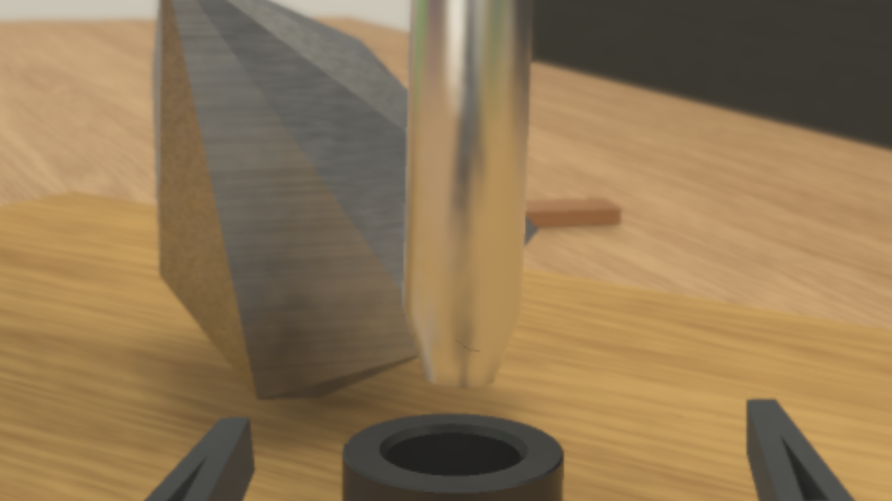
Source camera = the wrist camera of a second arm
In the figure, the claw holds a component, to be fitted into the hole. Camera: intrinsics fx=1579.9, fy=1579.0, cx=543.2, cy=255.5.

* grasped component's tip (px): (460, 377)
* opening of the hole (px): (453, 448)
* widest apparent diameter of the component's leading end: 71 px
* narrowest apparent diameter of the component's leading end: 19 px
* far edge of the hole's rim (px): (454, 426)
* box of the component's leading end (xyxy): [424, 368, 495, 387]
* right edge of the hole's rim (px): (520, 449)
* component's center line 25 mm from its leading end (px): (465, 213)
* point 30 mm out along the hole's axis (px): (457, 256)
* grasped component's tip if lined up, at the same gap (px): (455, 377)
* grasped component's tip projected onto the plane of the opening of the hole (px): (458, 448)
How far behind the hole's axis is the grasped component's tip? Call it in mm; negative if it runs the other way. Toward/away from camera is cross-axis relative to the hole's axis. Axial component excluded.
0.0
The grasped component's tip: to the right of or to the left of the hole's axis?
right
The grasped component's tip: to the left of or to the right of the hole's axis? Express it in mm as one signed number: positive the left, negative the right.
-0.8
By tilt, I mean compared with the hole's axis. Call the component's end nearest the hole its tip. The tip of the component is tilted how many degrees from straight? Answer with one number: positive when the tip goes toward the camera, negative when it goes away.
+3°
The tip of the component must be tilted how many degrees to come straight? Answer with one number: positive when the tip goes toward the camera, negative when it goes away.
-3°
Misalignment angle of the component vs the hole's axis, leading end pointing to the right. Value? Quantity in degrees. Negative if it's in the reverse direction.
-1
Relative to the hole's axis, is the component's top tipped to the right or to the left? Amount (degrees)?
right, 1°
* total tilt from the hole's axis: 3°
